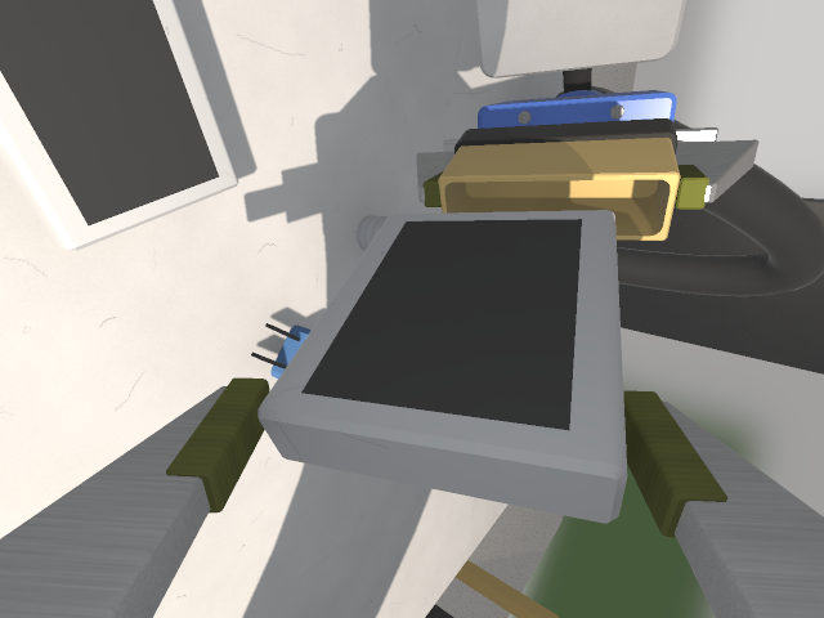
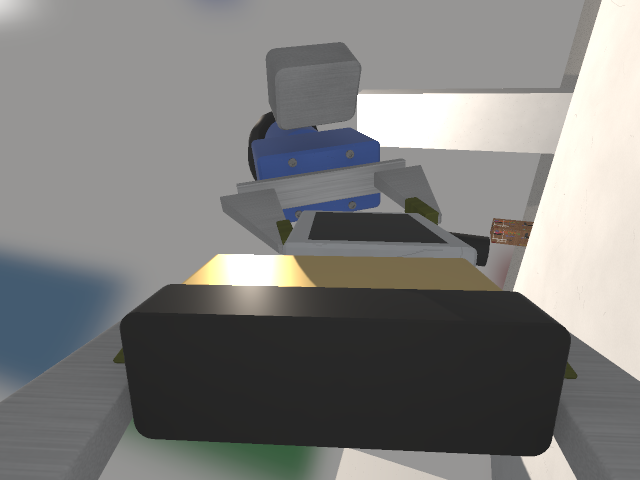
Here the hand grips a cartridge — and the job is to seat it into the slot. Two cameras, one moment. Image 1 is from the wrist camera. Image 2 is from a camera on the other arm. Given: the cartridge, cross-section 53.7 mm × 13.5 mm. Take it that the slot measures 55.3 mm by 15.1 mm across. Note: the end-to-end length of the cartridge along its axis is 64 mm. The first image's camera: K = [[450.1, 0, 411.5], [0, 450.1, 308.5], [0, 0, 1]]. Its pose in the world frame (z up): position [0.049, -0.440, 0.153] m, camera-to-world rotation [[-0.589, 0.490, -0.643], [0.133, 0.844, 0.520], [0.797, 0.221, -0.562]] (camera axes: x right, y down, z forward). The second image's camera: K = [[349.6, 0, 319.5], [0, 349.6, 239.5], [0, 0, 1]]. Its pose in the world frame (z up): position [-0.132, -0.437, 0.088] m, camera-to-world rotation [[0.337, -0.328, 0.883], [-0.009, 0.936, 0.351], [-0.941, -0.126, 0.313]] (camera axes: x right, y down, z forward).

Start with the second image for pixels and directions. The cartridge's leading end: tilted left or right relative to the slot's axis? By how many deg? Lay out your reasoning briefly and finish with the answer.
Leading end at (378, 269)
50 mm back along its center line: (362, 232)
If it were straight, that would be at (365, 230)
The difference has a component of 3.1 px left
At about 2.42 px/mm, that's 3.1 / 2.42 = 1.3 mm
Its back end leans asin(1.3 / 50) = 1° that way, so its leading end points right
Answer: Right, 1 degree

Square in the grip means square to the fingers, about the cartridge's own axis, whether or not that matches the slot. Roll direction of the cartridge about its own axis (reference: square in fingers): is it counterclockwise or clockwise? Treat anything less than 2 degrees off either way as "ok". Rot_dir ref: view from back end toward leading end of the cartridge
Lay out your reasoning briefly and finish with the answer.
Across its leading end, its midline runs from (285, 266) to (472, 272)
Square in the fingers, that would run from (287, 281) to (473, 257)
So it's rolled about 9° counterclockwise
Answer: Counterclockwise

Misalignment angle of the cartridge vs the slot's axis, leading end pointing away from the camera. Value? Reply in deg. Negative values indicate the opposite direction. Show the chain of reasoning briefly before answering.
Leading end at (378, 269)
50 mm back along its center line: (362, 232)
If it were straight, that would be at (365, 230)
The difference has a component of 1.6 px farther from the camera
At about 2.34 px/mm, that's 1.6 / 2.34 = 0.7 mm
Its back end leans asin(0.7 / 50) = 1° that way, so its leading end points closer to the camera
Answer: -1

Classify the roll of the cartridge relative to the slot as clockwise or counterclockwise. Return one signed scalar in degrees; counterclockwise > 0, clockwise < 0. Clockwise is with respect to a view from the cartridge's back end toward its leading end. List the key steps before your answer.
Across its leading end, its midline runs from (285, 266) to (472, 272)
Matched to the slot, that would run from (286, 268) to (472, 270)
So it's rolled about 1° counterclockwise
Answer: 1

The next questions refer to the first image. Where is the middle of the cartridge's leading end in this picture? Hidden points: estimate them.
(493, 234)

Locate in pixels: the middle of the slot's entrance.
(547, 208)

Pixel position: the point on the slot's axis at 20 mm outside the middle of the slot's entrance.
(538, 248)

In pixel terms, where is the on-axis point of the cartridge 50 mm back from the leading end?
(443, 391)

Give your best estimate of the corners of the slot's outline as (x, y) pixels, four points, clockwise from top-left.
(443, 182), (672, 179), (660, 236), (449, 231)

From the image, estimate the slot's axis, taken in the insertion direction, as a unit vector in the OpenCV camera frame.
[0.32, -0.62, 0.71]

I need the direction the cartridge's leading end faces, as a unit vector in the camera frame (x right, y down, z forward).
[0.30, -0.64, 0.71]

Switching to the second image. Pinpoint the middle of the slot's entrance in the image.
(338, 292)

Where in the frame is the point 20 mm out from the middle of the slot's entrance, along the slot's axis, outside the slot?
(338, 265)

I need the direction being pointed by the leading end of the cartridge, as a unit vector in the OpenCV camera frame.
[-0.03, 0.23, -0.97]

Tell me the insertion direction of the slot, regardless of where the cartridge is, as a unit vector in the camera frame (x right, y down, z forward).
[-0.06, 0.24, -0.97]

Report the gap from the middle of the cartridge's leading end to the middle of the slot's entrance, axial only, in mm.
15.5 mm

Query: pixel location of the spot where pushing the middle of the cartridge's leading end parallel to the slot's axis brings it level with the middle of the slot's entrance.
(385, 290)

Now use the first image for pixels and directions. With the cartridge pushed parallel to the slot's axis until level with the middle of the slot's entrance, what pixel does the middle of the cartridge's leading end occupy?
(504, 205)
